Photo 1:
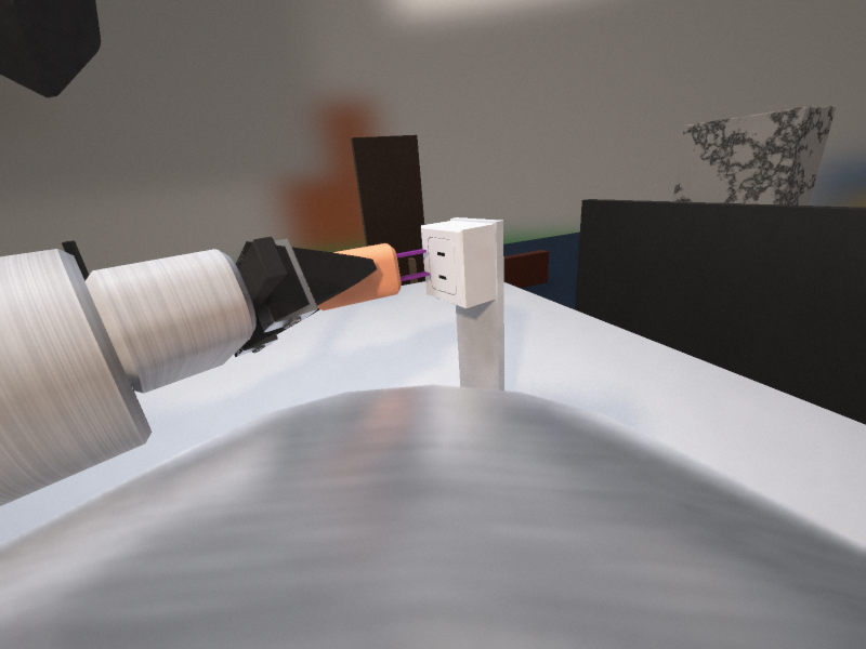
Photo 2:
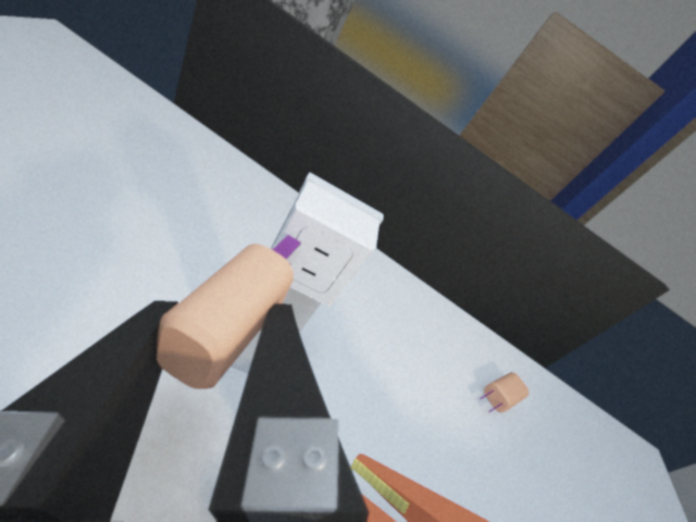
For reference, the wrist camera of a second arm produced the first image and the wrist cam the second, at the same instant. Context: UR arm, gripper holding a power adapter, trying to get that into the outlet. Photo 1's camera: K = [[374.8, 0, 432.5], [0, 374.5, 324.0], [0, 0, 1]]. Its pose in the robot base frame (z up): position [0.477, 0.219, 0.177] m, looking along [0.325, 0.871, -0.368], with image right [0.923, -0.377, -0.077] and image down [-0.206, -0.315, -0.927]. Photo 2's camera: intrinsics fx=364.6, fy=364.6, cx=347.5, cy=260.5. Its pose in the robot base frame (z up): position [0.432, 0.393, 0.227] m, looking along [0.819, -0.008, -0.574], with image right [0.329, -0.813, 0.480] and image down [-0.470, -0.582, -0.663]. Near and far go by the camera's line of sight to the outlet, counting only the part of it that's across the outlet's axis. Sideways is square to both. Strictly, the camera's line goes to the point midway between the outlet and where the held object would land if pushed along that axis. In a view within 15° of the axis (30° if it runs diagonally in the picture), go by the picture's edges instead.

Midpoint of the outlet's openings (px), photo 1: [441, 265]
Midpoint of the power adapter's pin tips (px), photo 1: [426, 262]
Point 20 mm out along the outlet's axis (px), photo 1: [410, 273]
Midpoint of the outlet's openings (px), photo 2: [315, 262]
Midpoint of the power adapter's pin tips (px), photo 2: [289, 250]
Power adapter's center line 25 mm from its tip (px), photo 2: [257, 283]
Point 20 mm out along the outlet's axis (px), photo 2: [304, 293]
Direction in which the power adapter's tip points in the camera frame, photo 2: [0.33, -0.50, 0.80]
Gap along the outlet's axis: 1.9 mm
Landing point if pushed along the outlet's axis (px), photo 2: [290, 247]
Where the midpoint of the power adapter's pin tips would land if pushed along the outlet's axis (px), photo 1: [429, 261]
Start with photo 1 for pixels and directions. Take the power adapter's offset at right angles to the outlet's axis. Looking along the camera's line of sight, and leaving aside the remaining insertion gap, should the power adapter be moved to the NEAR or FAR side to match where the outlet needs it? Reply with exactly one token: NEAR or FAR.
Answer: NEAR
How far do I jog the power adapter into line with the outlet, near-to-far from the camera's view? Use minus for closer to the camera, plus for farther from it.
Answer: -11.1 mm
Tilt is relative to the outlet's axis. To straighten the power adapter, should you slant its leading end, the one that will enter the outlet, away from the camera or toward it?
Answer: away
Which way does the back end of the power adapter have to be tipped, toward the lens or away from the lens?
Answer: Toward the lens
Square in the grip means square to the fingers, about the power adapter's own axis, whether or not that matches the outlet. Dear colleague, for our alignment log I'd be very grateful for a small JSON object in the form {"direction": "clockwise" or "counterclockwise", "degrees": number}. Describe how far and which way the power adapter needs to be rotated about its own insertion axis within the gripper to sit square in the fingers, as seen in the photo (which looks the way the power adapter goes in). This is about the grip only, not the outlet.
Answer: {"direction": "counterclockwise", "degrees": 24}
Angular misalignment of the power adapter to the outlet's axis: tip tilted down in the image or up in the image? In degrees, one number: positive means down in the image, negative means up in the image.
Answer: +2
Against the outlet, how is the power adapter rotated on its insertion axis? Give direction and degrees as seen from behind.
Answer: Anticlockwise 4°
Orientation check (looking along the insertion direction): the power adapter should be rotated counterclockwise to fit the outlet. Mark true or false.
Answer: False
